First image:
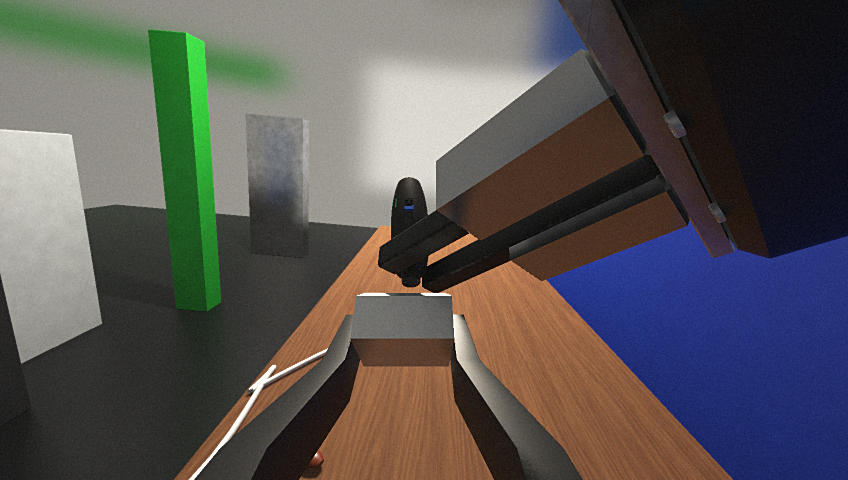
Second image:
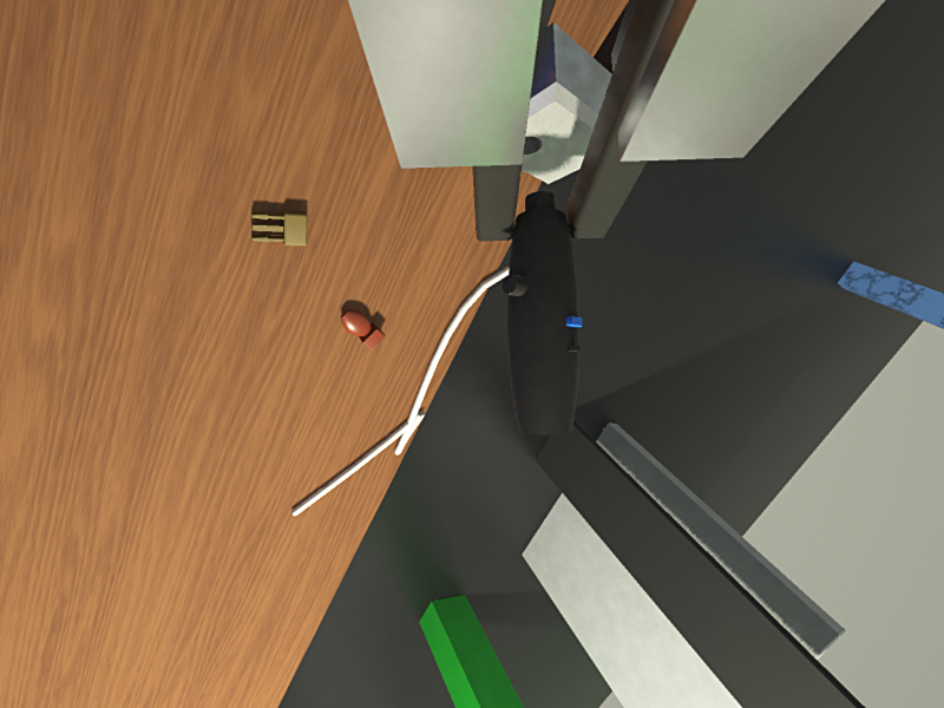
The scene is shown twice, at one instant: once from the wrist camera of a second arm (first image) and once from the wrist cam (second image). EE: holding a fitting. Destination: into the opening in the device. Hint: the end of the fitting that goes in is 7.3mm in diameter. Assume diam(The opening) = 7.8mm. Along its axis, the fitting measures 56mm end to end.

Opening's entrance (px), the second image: [526, 145]
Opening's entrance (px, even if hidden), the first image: [421, 312]
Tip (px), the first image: [411, 282]
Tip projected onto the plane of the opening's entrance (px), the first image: [410, 312]
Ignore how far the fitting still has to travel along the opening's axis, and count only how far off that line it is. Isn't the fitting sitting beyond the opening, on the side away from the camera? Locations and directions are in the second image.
Yes
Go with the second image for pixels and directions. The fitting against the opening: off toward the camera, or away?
away
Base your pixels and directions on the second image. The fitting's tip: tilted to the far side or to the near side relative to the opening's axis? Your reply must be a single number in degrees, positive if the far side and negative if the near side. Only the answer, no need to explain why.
-4
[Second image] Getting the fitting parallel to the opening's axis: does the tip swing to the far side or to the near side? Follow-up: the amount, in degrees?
Far side, 4°
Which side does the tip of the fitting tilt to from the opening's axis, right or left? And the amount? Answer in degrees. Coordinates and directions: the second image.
Right, 1°
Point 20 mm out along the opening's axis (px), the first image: [421, 265]
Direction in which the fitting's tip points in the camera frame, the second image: [-0.01, -1.00, 0.09]
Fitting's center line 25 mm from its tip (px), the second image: [542, 298]
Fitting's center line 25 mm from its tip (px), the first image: [410, 234]
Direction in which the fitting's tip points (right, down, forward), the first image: [0.04, 0.76, -0.65]
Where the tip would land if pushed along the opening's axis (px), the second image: [538, 151]
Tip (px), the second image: [540, 197]
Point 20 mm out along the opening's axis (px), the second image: [528, 224]
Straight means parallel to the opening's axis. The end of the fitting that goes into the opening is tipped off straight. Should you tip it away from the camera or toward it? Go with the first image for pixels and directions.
away
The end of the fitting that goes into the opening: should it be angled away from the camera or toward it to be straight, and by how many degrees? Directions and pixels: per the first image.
Away from the camera, 3°
